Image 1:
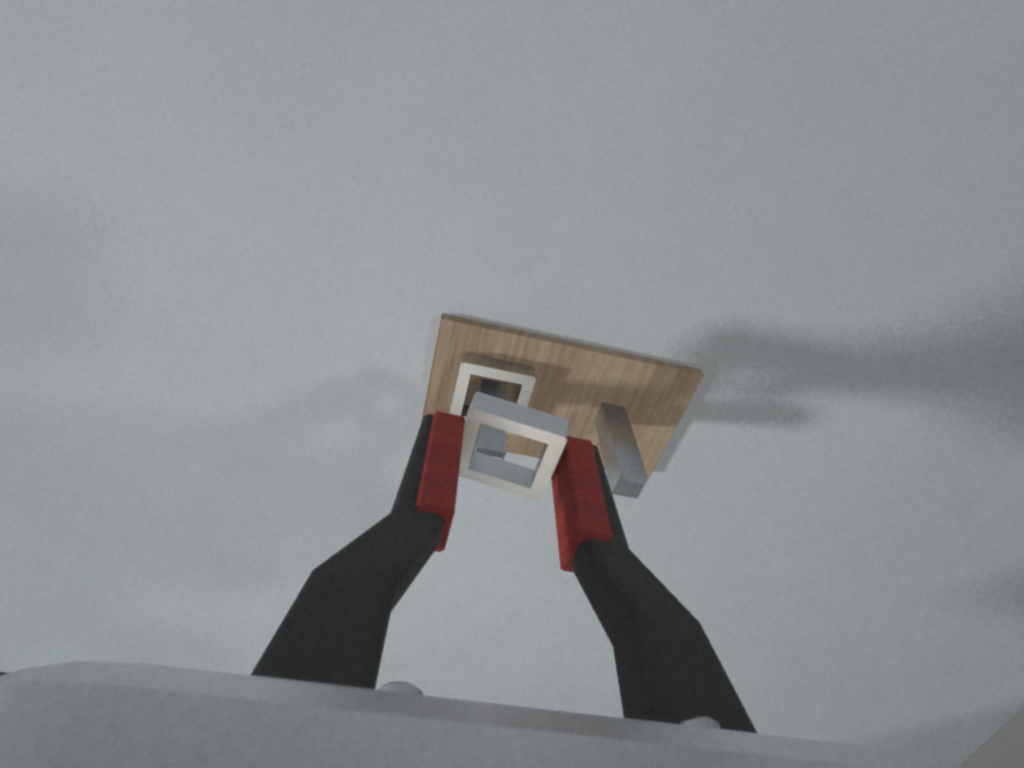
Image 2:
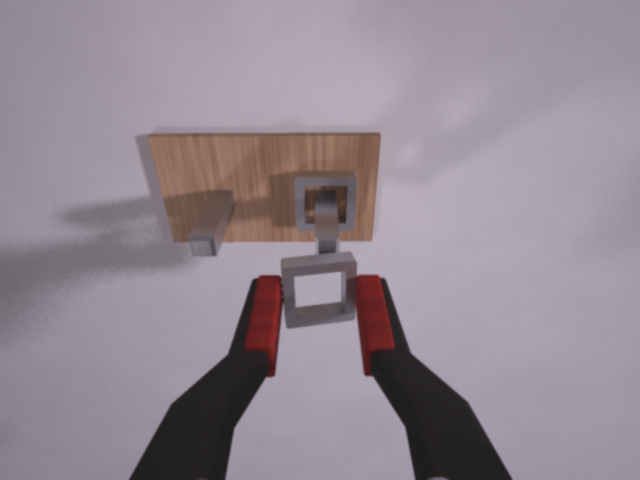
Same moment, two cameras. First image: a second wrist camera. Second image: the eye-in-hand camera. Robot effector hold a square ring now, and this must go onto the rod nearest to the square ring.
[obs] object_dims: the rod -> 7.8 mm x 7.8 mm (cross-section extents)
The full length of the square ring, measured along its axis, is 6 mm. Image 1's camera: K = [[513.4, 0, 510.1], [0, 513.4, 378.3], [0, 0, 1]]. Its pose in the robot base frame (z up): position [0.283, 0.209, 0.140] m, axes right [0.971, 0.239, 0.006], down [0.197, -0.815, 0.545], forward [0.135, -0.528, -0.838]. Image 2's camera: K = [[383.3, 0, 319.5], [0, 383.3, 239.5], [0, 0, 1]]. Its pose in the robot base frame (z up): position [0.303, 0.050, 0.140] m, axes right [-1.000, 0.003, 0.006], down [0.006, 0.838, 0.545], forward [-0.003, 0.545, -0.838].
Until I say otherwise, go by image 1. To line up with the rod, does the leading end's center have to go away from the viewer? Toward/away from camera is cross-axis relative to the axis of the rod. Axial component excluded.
yes
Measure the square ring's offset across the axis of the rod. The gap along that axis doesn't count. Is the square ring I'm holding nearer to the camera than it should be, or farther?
It's nearer than it should be.
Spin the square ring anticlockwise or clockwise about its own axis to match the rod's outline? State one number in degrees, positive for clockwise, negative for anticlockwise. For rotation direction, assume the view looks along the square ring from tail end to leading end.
0
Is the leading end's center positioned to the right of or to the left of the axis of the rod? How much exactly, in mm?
right, 5.9 mm
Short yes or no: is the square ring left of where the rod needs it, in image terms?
No
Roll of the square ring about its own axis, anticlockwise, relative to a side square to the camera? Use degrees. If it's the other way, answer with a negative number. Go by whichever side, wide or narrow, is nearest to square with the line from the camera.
-2
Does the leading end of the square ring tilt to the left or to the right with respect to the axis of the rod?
right
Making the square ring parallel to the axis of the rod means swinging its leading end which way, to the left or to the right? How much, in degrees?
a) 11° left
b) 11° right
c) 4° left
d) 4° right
a
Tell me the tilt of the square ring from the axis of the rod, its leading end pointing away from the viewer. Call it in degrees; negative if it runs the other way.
-4
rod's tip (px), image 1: [488, 464]
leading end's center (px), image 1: [511, 438]
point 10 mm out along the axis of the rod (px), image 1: [486, 491]
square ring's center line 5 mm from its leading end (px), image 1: [507, 453]
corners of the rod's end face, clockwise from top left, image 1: [479, 454], [501, 458], [496, 473], [475, 470]
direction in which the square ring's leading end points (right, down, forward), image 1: [0.19, -0.58, 0.79]
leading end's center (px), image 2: [317, 284]
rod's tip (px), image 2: [327, 247]
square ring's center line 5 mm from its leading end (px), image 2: [319, 293]
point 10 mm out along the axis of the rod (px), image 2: [328, 266]
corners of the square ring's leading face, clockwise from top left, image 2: [280, 257], [352, 250], [350, 308], [284, 317]
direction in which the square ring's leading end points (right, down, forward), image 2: [-0.18, -0.45, 0.88]
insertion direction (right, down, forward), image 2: [-0.01, -0.55, 0.84]
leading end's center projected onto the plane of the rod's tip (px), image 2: [317, 278]
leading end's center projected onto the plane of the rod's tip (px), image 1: [511, 430]
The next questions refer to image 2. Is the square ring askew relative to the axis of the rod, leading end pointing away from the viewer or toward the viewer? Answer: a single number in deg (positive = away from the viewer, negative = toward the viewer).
6
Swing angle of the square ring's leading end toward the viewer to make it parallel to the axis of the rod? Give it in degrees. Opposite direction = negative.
6
